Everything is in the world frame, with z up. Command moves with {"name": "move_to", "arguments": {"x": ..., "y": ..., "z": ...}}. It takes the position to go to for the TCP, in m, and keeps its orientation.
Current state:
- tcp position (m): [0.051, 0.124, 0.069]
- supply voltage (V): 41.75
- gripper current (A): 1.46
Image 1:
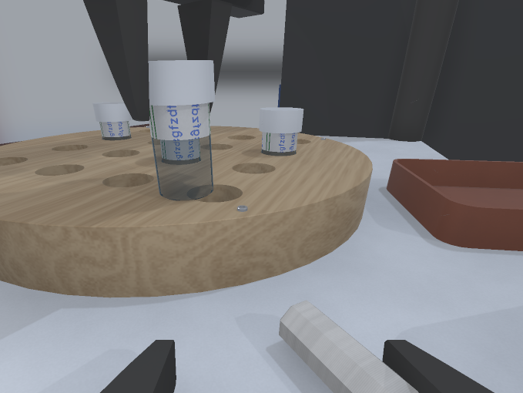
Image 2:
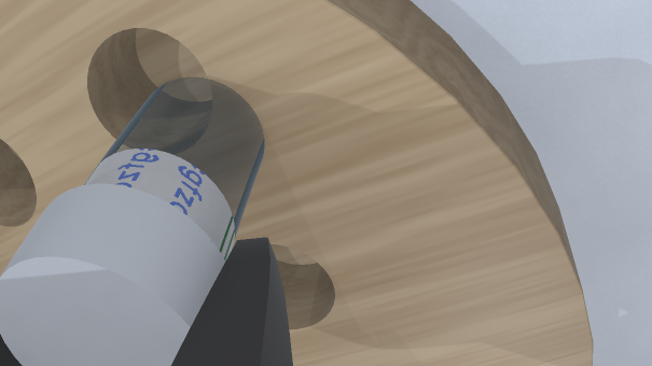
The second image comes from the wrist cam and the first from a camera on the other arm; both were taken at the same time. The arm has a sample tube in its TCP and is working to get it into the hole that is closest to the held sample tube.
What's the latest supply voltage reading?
41.75 V

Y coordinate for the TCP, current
0.124 m
